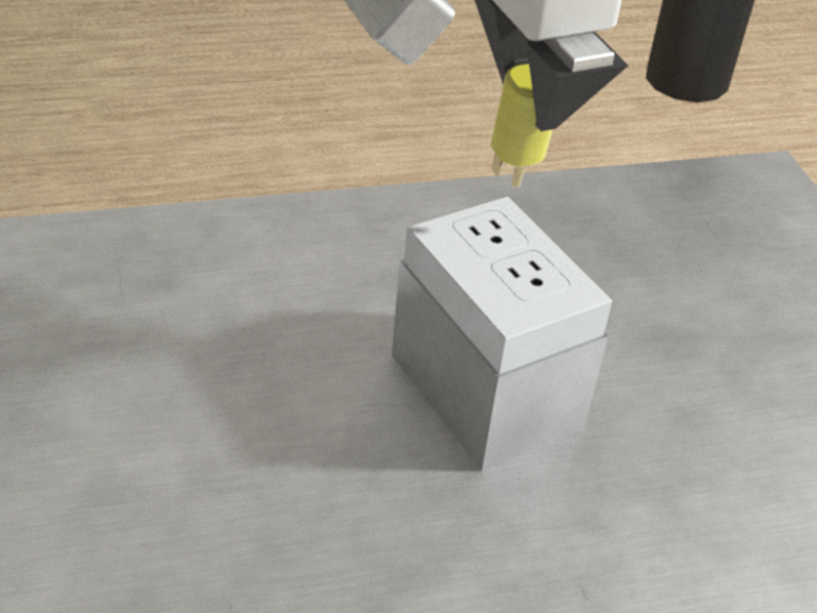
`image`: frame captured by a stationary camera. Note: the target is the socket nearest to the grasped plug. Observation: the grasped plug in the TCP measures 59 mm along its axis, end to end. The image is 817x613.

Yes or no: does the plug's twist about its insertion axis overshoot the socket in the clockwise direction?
Yes
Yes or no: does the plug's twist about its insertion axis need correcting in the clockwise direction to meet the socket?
No
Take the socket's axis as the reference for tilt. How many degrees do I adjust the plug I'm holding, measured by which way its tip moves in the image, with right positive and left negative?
4°
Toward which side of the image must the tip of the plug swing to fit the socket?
Right
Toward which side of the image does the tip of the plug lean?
Left
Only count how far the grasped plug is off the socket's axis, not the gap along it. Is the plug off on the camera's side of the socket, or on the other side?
the other side
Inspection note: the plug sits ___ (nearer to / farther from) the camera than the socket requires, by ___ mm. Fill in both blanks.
Farther from, 5.6 mm
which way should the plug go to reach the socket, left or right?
left
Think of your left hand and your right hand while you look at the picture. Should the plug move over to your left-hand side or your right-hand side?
It should move over to the left-hand side.
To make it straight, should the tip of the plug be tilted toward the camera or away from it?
The tip should be tilted 3° toward the camera.
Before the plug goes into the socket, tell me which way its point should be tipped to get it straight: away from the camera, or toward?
Toward
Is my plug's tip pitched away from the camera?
Yes.
